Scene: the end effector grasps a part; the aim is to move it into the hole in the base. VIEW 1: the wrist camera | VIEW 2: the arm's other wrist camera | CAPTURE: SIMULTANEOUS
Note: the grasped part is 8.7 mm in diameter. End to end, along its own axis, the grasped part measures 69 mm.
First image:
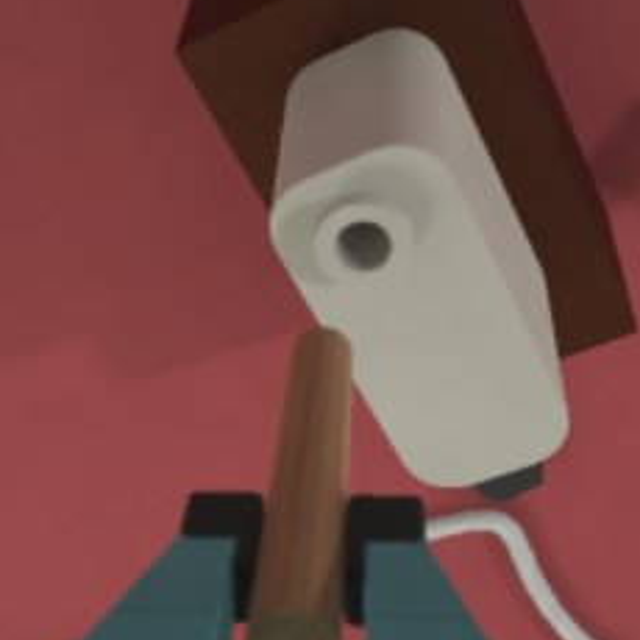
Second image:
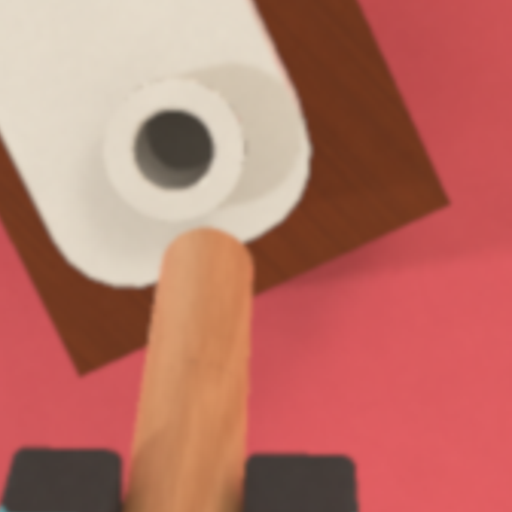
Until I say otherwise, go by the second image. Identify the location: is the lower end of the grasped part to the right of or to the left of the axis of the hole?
right

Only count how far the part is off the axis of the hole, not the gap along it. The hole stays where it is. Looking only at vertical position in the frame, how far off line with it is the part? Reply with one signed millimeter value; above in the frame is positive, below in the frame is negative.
-7.6 mm

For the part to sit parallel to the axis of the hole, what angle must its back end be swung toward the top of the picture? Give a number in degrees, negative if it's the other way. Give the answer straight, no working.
14.0

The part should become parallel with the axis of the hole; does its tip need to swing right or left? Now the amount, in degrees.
0.3° left
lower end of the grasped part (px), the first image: (321, 355)
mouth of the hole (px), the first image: (363, 247)
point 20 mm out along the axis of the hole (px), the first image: (361, 316)
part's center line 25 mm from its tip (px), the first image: (313, 434)
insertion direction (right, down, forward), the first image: [0.05, -0.64, 0.76]
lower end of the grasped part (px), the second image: (206, 270)
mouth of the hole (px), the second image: (173, 150)
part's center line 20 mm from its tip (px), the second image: (197, 361)
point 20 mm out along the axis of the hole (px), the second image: (164, 167)
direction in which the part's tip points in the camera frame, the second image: [0.05, -0.44, 0.90]
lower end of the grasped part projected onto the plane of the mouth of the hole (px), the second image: (217, 216)
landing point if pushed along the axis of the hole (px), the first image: (331, 206)

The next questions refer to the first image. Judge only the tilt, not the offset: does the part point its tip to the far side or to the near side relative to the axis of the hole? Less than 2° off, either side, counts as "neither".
far side
